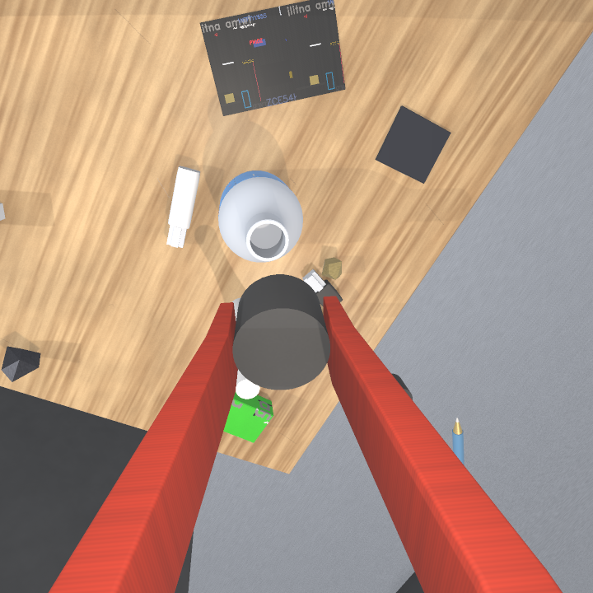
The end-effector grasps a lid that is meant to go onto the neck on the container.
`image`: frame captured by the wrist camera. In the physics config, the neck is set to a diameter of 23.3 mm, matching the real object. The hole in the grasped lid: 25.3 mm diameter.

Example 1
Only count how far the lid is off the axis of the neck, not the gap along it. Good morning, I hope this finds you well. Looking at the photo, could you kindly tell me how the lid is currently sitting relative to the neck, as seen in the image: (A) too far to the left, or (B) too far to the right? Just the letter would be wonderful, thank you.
A
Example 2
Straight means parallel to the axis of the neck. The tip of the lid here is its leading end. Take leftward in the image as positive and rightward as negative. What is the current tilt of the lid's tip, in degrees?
-6°
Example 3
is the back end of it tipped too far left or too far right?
left
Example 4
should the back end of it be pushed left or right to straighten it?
right
